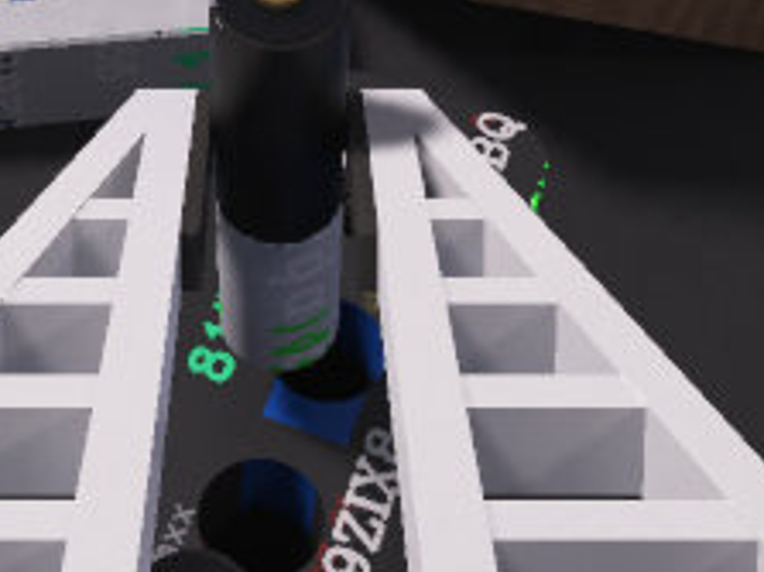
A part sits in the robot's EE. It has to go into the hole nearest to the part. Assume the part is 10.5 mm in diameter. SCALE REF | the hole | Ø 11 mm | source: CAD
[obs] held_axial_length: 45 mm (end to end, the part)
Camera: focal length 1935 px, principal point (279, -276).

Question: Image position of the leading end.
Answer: (279, 319)
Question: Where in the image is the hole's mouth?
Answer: (326, 348)
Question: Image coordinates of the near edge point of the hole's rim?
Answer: (321, 402)
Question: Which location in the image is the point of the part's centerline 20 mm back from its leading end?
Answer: (279, 185)
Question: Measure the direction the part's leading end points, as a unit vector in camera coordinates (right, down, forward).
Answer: [0.00, 0.75, 0.66]
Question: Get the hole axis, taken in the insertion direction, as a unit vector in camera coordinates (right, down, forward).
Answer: [-0.06, 0.76, 0.65]
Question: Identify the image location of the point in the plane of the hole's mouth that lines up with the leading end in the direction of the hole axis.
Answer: (275, 361)
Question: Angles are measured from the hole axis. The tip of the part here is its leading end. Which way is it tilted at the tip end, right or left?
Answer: right
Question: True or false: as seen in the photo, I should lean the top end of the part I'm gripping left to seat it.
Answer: False
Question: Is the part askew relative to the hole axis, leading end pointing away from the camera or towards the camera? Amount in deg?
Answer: Away, 1.3°
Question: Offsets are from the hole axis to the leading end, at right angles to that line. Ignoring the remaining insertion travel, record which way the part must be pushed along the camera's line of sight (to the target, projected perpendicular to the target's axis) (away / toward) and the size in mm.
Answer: Away, 2.1 mm
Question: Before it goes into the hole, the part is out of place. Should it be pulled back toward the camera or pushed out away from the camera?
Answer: Pushed out
